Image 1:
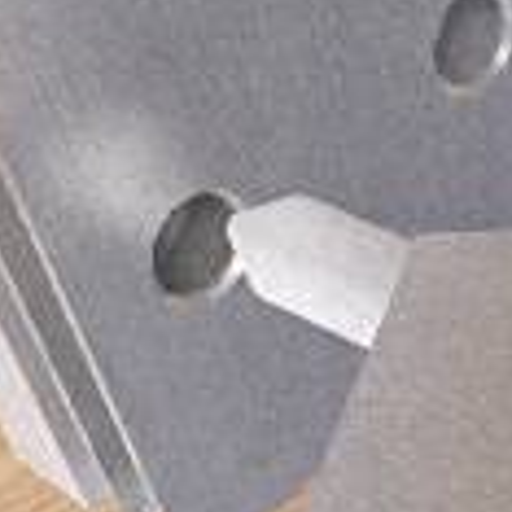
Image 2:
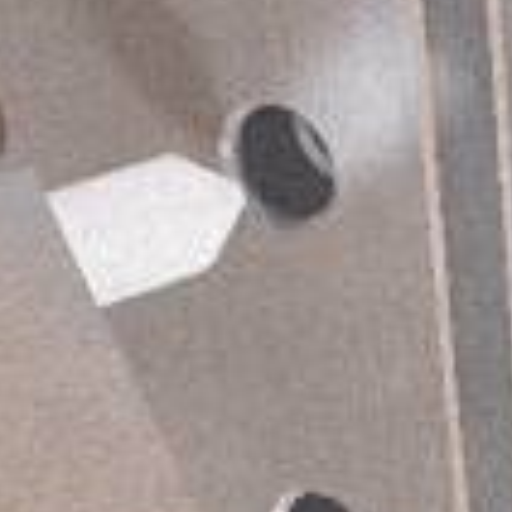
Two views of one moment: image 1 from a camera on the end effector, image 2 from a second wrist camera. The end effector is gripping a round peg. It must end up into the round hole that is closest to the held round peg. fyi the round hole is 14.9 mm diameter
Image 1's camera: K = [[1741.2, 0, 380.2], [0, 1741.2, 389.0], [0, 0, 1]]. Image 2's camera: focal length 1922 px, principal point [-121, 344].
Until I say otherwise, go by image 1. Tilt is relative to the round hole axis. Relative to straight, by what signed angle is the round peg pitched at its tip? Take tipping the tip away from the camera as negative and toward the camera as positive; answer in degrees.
+9°
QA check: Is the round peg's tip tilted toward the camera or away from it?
The tip is tilted 9° toward the camera.
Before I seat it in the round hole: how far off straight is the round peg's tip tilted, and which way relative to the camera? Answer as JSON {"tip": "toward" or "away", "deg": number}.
{"tip": "toward", "deg": 9}
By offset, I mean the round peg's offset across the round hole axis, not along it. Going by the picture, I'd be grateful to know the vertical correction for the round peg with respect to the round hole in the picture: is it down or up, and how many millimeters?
Down, 5.0 mm
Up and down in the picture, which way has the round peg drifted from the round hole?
Up
